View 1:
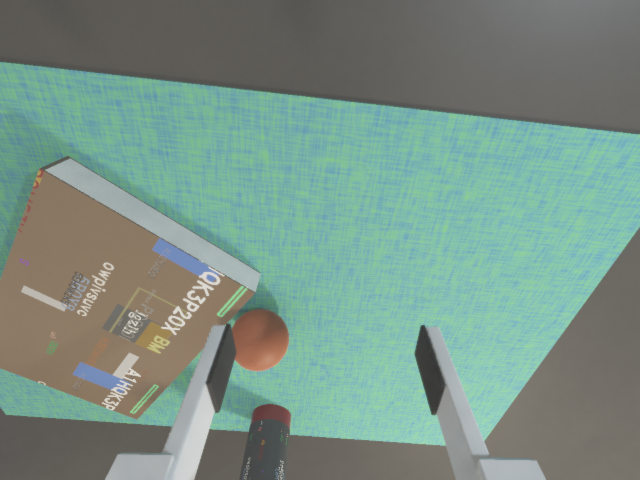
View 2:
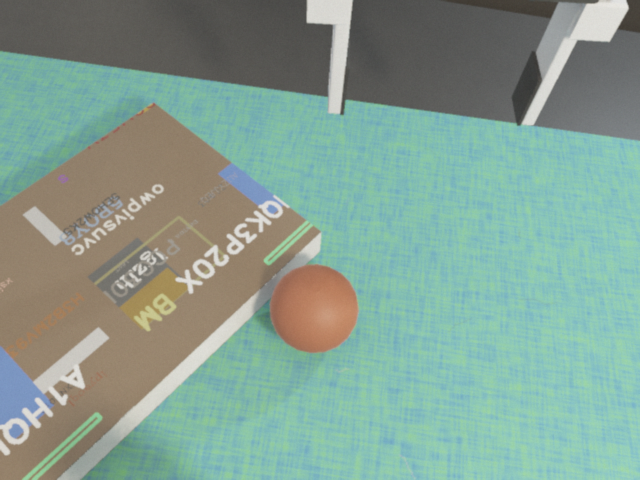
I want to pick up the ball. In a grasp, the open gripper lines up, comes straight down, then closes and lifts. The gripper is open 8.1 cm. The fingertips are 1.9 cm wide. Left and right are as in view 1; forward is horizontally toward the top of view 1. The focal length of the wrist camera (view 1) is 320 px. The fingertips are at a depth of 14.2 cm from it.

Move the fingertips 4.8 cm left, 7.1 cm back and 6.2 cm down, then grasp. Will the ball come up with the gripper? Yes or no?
Yes
